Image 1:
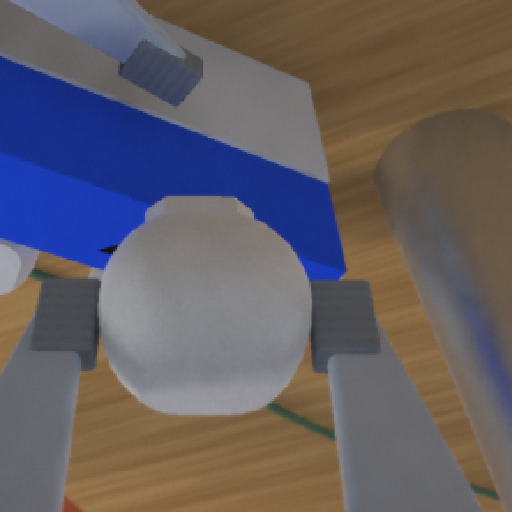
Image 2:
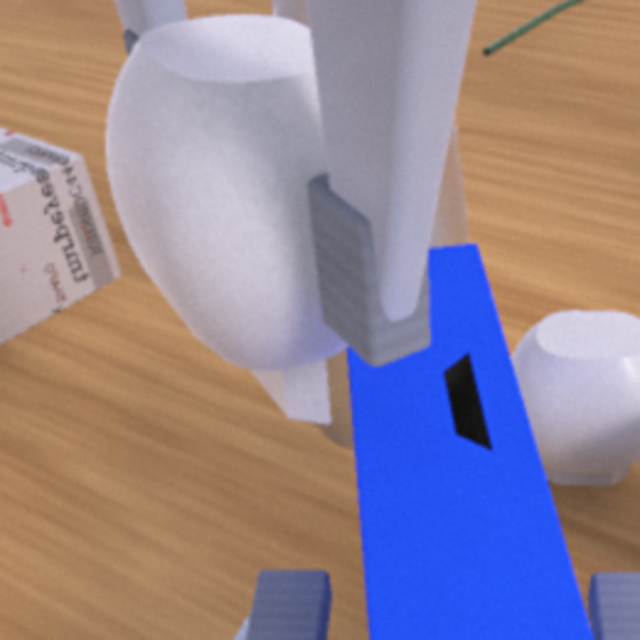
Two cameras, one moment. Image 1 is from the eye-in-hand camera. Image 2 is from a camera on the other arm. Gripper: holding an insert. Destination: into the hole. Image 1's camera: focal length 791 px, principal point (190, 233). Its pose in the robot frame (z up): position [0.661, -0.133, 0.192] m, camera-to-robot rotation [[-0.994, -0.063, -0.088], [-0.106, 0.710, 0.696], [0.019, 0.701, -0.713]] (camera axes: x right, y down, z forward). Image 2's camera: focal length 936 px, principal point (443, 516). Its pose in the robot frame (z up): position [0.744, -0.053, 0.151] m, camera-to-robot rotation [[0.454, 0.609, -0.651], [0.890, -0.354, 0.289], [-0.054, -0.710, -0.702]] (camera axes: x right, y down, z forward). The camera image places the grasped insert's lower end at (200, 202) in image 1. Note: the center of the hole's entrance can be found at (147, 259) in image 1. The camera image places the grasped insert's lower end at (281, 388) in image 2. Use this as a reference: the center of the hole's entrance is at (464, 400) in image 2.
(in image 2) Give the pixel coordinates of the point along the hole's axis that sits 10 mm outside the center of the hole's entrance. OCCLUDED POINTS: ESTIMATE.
(461, 336)
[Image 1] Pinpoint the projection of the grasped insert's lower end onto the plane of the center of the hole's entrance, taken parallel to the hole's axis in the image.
(199, 186)
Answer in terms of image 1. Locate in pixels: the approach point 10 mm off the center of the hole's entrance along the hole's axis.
(146, 294)
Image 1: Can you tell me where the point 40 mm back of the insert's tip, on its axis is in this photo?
(207, 385)
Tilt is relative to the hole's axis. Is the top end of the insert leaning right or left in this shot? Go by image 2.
Right.
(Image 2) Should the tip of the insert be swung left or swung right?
It should be swung right.
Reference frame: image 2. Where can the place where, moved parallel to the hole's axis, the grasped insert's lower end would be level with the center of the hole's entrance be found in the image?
(287, 417)
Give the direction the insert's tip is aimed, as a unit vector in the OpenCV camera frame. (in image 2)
[-0.01, 0.74, 0.67]
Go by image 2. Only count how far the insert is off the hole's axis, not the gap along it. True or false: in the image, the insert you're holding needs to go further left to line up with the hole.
False
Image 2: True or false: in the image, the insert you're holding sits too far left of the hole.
True
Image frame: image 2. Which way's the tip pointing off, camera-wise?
Toward the camera.
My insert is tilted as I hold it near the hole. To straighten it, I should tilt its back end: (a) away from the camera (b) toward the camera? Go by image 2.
b
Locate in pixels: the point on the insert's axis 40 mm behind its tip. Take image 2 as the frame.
(239, 52)
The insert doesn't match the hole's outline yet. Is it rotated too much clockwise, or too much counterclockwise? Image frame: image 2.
It's rotated too much counterclockwise.
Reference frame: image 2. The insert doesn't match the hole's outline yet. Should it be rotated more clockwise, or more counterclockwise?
It should be rotated more clockwise.
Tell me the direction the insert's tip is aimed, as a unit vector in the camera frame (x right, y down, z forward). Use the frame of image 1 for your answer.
[-0.02, -0.76, 0.65]
